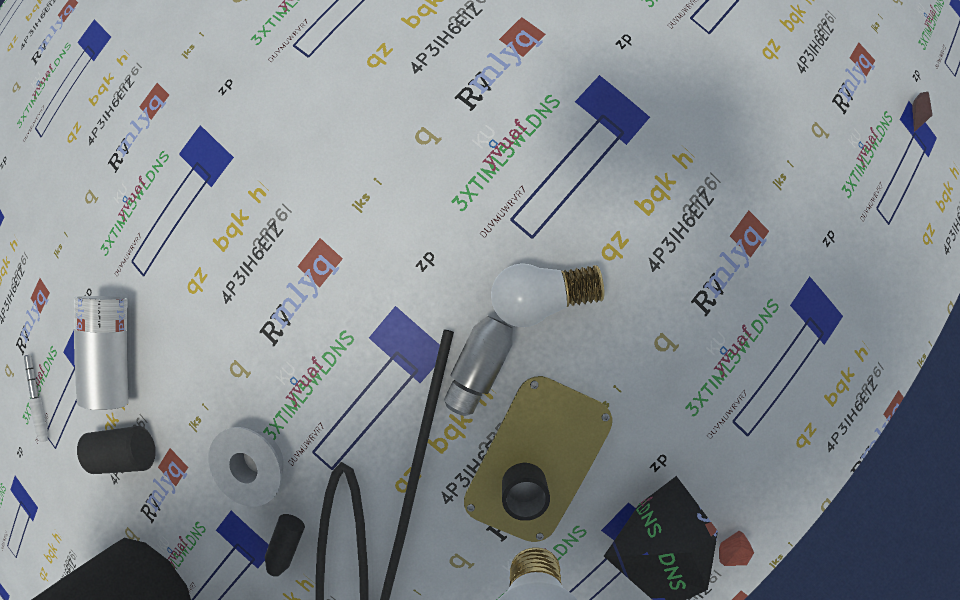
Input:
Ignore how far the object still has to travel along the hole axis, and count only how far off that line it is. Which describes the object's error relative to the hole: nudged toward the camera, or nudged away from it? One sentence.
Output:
It's nudged toward the camera.
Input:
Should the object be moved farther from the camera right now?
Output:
Yes
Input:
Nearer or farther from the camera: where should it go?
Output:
farther
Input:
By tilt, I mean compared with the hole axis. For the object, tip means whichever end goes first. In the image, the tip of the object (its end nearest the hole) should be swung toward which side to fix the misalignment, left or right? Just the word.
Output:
left
